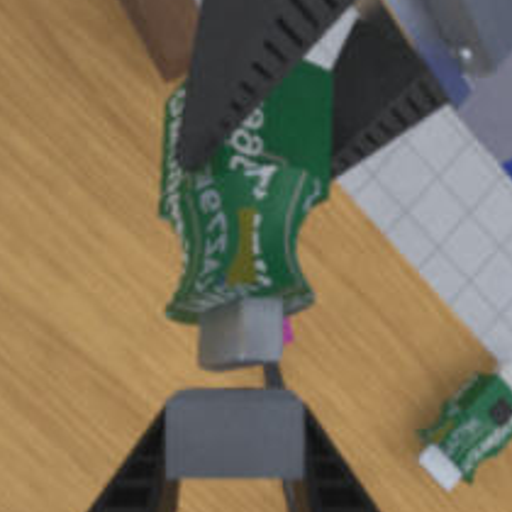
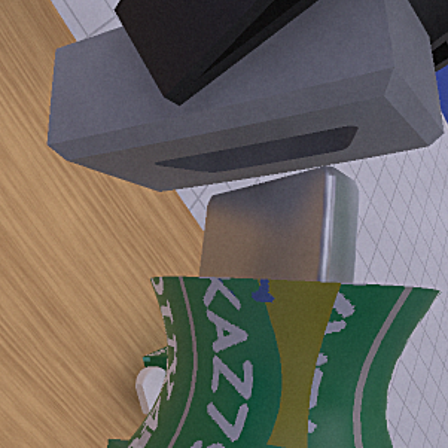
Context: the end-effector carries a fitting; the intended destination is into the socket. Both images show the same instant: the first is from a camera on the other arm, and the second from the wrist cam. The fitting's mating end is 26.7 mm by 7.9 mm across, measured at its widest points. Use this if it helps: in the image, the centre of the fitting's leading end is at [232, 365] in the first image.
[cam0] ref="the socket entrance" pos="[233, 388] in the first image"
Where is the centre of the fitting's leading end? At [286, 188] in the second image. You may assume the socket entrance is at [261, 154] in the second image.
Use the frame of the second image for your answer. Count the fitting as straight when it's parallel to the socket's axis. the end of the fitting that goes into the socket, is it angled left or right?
right
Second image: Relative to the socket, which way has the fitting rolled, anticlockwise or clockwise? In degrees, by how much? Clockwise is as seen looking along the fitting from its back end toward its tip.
anticlockwise, 30 degrees
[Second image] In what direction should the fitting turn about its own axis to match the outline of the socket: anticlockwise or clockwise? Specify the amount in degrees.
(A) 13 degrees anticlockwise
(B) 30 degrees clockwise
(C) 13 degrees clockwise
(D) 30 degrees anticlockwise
B
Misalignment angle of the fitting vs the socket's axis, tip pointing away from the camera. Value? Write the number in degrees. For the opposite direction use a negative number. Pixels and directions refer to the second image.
-1
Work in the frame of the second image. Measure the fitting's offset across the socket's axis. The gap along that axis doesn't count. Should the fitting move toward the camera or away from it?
away
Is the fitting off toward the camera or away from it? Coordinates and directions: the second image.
toward
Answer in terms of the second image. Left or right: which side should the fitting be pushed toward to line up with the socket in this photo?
left
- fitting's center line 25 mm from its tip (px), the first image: [237, 250]
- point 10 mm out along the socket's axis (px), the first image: [233, 342]
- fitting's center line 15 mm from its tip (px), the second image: [274, 312]
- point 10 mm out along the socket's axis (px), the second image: [264, 233]
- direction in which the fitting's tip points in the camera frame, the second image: [0.12, -0.92, 0.38]
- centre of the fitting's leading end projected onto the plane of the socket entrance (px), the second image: [284, 150]
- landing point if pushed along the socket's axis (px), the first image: [232, 388]
